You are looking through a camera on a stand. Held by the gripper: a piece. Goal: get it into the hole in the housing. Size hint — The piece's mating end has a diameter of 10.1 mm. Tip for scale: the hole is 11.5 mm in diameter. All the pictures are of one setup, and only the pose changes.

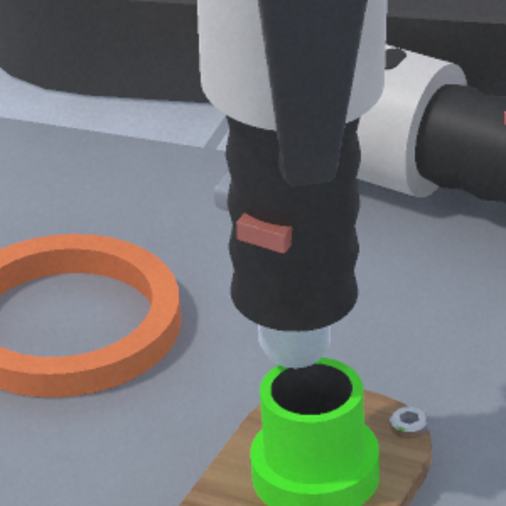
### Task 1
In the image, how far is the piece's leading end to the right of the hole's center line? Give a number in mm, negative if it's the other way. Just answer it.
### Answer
-2.0

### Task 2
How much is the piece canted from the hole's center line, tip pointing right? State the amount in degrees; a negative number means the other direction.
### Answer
-2

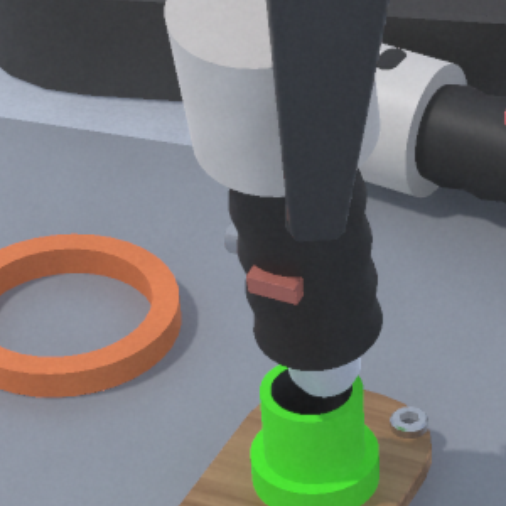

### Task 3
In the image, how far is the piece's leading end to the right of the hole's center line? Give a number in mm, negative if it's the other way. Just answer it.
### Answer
2.2

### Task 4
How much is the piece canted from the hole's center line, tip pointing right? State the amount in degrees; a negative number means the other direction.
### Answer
5

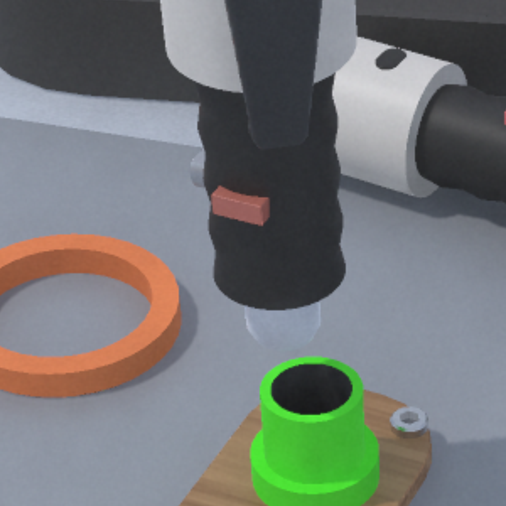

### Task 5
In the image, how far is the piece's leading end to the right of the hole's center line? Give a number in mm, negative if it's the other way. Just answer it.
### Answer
-3.2

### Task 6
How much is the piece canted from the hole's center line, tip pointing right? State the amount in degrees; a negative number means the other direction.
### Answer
1

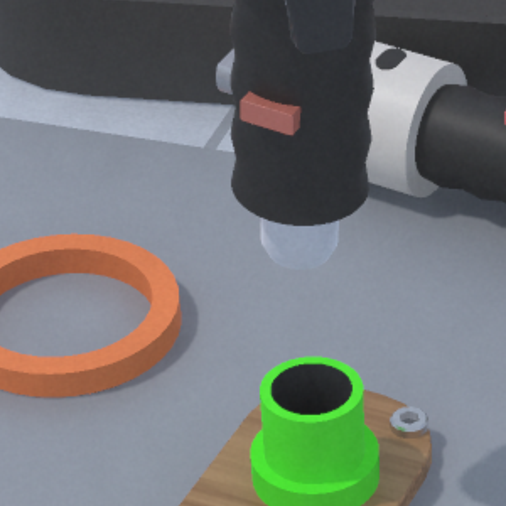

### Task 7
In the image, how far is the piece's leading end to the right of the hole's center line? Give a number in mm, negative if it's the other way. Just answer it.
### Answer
-0.6

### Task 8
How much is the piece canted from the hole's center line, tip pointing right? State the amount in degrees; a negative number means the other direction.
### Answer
-3
